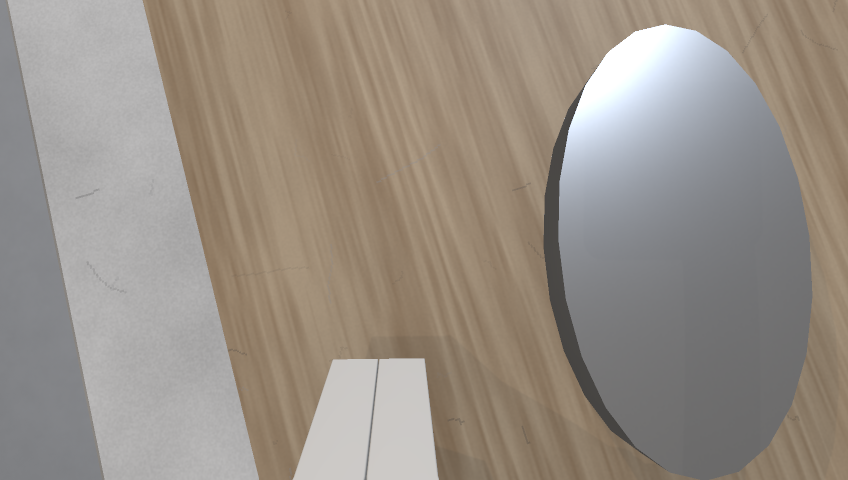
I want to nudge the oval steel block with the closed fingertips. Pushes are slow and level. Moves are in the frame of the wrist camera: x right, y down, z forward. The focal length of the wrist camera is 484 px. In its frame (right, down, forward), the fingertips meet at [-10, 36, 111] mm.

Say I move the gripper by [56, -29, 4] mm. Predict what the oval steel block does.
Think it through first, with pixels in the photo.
The push goes from [381, 398] to [618, 270].
In the photo, it goes mostly right.
The center of mass is at [668, 241]. Projected to the push's height, it's at [672, 240].
The push's line passes through the center of mass.
Pushing right, through the center of mass, slides it with almost no turn.
Answer: It slides along with almost no turn.
